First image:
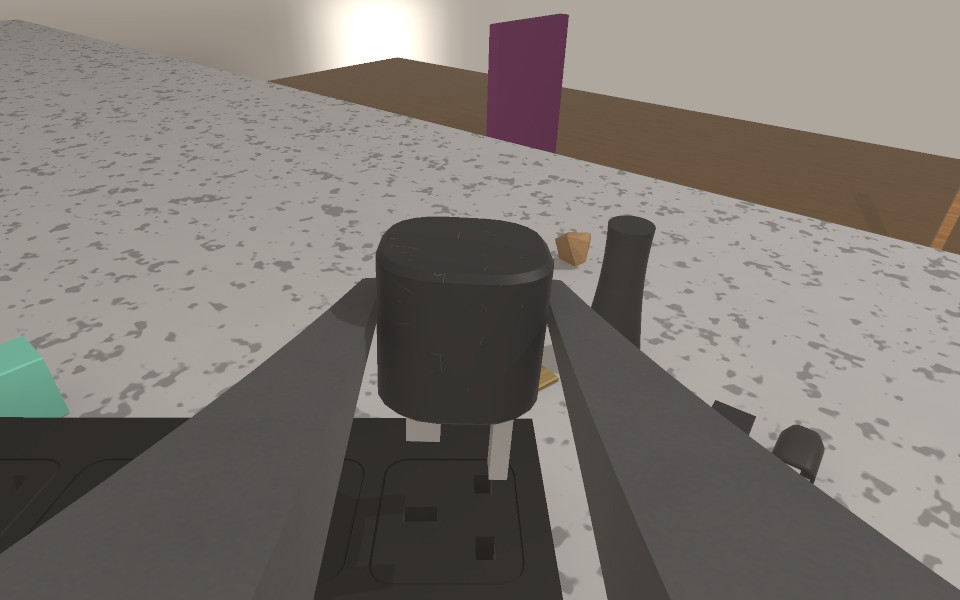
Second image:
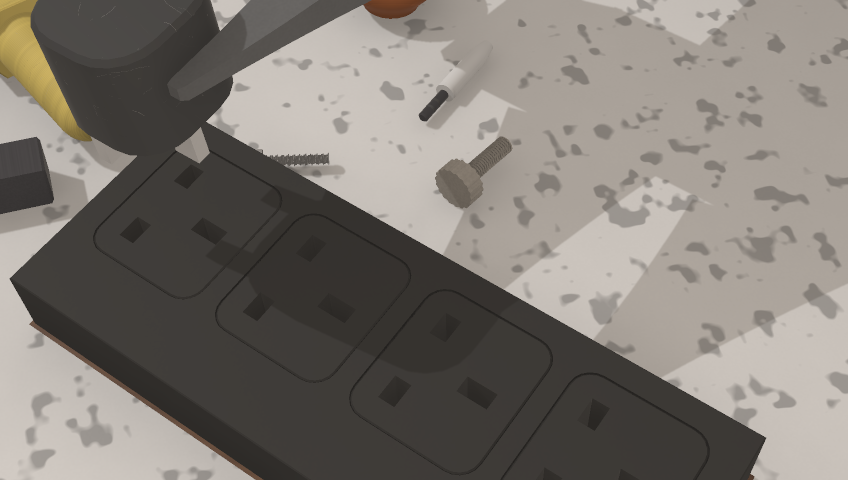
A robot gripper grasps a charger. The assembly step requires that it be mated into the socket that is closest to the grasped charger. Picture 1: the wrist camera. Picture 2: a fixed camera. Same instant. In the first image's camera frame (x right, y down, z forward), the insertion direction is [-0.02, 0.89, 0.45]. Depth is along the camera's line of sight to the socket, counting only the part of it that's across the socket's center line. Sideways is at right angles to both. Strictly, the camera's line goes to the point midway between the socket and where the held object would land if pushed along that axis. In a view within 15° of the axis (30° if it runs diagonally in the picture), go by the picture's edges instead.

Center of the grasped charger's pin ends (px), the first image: (454, 438)
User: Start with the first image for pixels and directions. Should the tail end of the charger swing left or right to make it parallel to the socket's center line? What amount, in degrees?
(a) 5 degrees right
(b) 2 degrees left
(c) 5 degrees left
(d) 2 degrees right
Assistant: b
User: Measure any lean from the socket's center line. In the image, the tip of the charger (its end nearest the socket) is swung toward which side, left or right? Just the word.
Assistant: left
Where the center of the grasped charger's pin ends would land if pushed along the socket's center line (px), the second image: (192, 206)
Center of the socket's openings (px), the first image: (448, 514)
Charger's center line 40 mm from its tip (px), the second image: (128, 29)
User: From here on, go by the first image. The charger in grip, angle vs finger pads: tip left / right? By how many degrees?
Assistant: Left, 2 degrees
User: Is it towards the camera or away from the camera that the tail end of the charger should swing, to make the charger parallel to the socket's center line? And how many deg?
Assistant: Towards, 1 degree
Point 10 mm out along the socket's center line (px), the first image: (448, 485)
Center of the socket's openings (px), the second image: (188, 218)
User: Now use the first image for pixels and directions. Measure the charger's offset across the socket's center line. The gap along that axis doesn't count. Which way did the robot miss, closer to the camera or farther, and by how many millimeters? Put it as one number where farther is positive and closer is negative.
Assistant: -3.6 mm
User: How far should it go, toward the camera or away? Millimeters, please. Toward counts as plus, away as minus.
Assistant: -3.6 mm
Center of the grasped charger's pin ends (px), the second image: (171, 140)
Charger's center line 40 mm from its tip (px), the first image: (463, 285)
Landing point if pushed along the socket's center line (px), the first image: (454, 524)
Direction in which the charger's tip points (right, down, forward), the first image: [-0.06, 0.90, 0.43]
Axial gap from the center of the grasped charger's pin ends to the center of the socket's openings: 28.5 mm
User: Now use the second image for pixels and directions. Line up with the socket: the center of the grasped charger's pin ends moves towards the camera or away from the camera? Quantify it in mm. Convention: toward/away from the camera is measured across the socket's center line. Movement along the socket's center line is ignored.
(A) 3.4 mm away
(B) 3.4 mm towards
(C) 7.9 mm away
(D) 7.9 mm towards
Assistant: B
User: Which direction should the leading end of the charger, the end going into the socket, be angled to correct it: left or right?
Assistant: left
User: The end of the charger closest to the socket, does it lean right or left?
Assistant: It leans right.
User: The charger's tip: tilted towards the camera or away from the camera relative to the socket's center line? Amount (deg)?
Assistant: Towards, 1 degree
